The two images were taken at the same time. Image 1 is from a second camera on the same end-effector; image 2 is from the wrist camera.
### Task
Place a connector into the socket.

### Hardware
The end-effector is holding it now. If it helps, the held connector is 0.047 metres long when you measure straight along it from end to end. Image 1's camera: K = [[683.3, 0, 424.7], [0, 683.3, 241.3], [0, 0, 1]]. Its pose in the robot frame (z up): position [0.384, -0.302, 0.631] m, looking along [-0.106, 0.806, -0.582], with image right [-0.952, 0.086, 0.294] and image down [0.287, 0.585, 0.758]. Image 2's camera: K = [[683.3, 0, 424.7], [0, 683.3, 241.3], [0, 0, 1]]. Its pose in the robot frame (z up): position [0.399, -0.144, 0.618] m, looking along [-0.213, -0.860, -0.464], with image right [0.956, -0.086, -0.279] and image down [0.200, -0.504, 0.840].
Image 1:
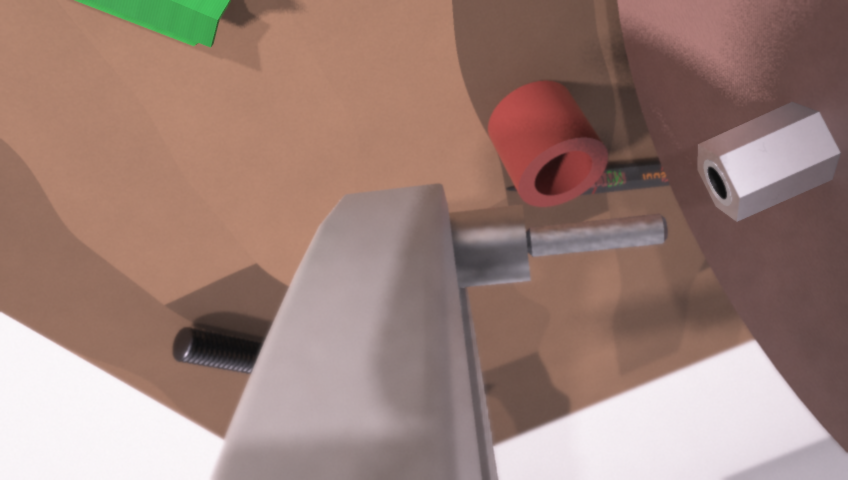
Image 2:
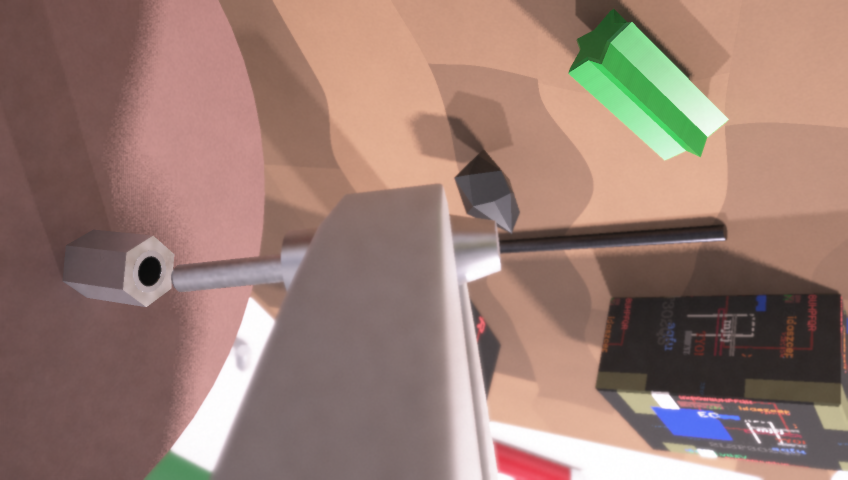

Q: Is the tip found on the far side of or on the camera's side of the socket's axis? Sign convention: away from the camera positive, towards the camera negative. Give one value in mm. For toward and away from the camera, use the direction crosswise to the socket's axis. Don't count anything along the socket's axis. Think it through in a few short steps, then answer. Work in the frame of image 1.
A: Image 1: tip at (665, 228), socket at (717, 182)
Image 2: tip at (176, 278), socket at (149, 271)
Let g be the gap along the axis, d the offset away from image 1's camera, and s the offset downward in image 1
s ≈ 2.6 mm
In image 1 it looks 8.0 mm out along the axis: 0.95 g + 0.31 d = 8.0
In image 2 it looks 0.6 mm across the axis (down is positive): -0.81 d + 0.59 s = 0.6
Solving: g = 8.0 mm, d = 1.2 mm
Final answer: 1.2

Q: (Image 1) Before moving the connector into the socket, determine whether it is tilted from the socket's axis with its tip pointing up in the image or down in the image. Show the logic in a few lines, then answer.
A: Tip at (665, 228)
20 mm back along its center line: (511, 244)
If it were straight, that would be at (524, 290)
The difference has a component of 47.9 px up in the image
At about 7.51 px/mm, that's 47.9 / 7.51 = 6.4 mm
Its tail end leans asin(6.4 / 20) = 19° that way, so its tip points down in the image
Final answer: Down

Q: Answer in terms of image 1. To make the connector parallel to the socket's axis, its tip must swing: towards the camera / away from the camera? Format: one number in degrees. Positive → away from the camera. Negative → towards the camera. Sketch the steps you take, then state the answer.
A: If it were straight, the connector would be seen about 77° from end-on
It's seen about 79° from end-on
Its tail end leans 79 - 77 = 2° away from the camera, so its tip points towards the camera
Final answer: 2

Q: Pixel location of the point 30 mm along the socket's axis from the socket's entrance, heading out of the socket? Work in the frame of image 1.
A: (502, 278)

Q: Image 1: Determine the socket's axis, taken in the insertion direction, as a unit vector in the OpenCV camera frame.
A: [0.91, -0.41, -0.08]

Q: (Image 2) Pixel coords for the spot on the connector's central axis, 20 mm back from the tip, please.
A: (308, 265)

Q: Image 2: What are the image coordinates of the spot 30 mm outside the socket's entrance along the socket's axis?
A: (314, 292)

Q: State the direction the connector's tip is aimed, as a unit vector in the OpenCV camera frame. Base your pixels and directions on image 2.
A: [-0.98, 0.10, 0.15]

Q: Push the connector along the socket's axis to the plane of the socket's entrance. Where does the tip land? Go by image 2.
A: (134, 273)

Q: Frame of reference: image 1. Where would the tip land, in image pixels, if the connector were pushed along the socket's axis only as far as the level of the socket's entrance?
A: (723, 202)
